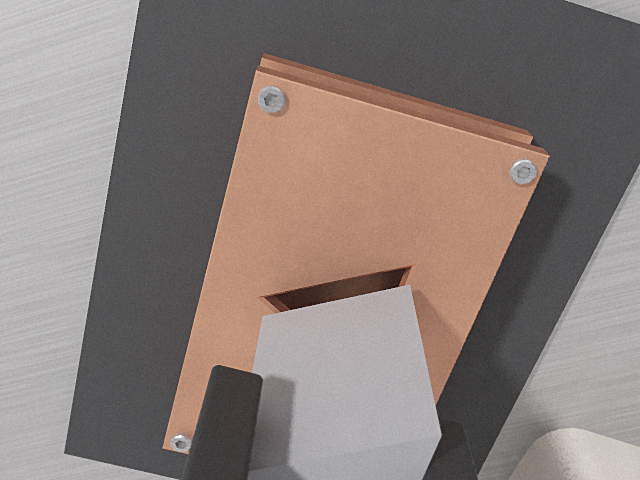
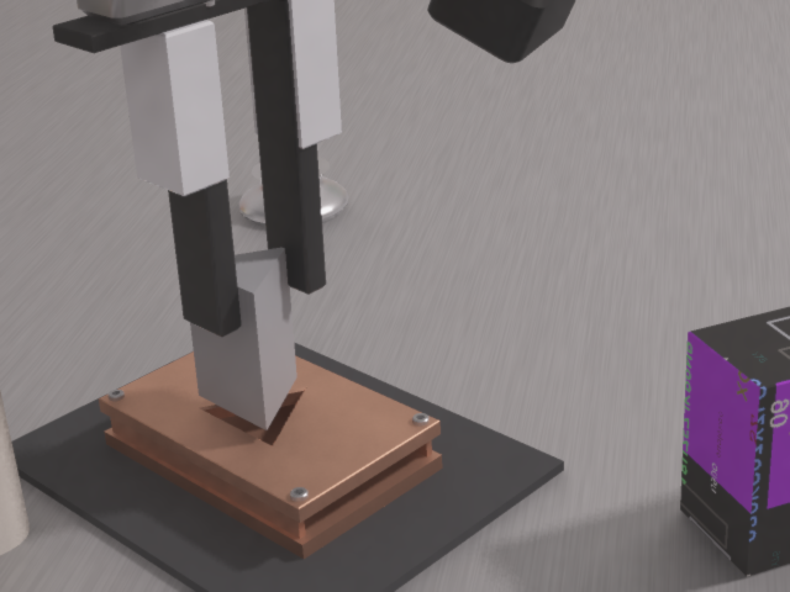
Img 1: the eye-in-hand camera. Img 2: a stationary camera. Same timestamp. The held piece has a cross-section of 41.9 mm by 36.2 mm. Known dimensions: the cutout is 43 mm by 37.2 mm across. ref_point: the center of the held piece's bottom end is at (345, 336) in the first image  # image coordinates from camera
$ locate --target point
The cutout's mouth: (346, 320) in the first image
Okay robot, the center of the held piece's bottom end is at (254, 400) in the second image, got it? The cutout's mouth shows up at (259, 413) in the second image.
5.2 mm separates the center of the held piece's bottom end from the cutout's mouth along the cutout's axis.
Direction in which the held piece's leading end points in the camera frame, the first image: [0.03, -0.42, 0.91]
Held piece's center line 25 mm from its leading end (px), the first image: (346, 391)
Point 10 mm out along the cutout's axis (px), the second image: (256, 392)
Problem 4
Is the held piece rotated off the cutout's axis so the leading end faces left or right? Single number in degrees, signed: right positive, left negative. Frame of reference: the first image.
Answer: 0
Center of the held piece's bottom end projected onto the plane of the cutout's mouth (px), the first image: (345, 326)
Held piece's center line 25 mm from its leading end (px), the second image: (248, 347)
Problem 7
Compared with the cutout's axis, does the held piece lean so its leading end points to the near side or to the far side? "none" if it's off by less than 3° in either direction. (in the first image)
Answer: none
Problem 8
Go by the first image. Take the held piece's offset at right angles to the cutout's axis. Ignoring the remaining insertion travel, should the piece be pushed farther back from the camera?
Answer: No.
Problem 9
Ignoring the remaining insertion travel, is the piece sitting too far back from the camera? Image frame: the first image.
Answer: Yes.
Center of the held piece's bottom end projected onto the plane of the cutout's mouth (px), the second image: (255, 411)
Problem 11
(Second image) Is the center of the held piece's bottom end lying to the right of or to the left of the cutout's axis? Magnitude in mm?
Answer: 1.5 mm left
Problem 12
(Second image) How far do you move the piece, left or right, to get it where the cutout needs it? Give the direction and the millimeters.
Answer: 1.5 mm right
